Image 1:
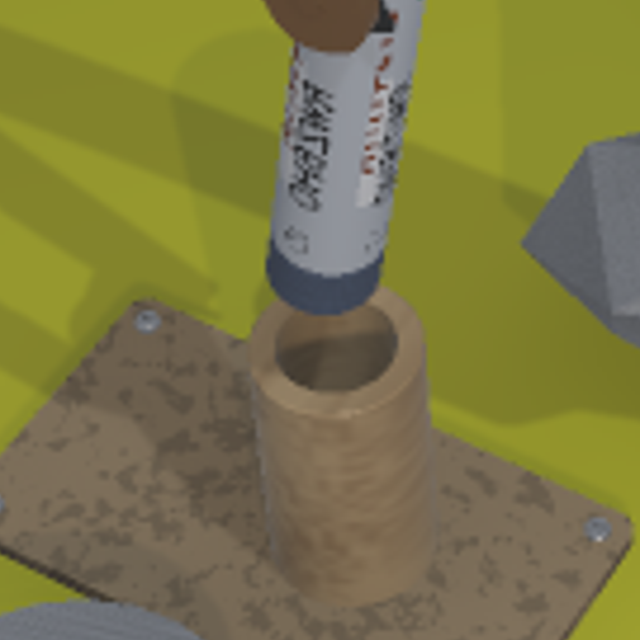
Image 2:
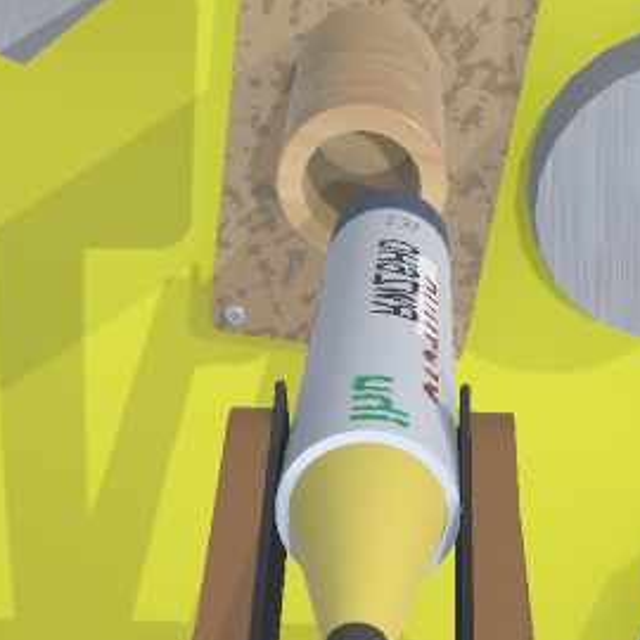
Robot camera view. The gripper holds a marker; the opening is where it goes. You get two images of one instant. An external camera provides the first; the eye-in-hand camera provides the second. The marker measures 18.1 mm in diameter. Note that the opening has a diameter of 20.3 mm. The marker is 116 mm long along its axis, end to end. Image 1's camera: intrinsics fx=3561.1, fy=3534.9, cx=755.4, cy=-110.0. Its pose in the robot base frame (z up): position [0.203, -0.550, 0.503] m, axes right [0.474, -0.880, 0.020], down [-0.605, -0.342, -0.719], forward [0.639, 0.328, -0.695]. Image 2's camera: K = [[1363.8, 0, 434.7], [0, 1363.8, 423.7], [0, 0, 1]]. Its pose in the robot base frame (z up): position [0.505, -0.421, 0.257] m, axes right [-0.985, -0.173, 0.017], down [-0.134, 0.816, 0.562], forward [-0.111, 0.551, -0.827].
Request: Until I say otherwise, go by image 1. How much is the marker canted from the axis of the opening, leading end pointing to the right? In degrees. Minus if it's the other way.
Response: -8
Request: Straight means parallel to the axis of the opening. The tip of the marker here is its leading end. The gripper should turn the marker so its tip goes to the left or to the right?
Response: So the tip goes to the right.
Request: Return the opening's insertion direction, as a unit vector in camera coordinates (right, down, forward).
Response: [-0.02, 0.72, 0.70]
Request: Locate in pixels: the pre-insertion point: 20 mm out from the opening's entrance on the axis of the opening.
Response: [328, 266]
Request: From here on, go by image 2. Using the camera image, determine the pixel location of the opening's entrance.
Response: [361, 187]
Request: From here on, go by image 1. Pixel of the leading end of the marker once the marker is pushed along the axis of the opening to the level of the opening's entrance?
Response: [332, 370]
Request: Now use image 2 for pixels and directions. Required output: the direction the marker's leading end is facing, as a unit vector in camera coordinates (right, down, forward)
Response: [0.00, -0.43, 0.90]
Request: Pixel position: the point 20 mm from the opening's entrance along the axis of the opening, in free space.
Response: [358, 240]
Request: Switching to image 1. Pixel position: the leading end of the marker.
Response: [322, 273]
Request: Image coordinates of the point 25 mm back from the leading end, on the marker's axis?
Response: [336, 174]
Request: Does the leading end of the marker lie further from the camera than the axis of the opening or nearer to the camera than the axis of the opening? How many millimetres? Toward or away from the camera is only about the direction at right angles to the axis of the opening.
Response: nearer, 5.2 mm
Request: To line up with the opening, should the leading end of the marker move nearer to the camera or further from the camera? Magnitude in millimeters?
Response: further, 5.2 mm
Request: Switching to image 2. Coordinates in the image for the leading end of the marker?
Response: [390, 244]
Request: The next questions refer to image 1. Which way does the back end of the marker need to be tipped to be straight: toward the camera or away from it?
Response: The back end needs to be tipped away from the camera.
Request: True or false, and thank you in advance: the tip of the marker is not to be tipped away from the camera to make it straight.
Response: True
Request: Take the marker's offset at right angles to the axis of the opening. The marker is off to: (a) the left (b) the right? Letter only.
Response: a
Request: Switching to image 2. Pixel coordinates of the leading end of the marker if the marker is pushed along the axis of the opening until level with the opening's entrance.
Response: [391, 178]
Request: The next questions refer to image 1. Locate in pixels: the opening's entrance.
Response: [336, 344]
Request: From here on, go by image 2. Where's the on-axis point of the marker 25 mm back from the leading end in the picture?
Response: [385, 300]
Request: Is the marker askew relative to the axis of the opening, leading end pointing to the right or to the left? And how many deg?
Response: right, 1 degree
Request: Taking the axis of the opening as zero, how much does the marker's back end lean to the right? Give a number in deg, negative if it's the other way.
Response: -1
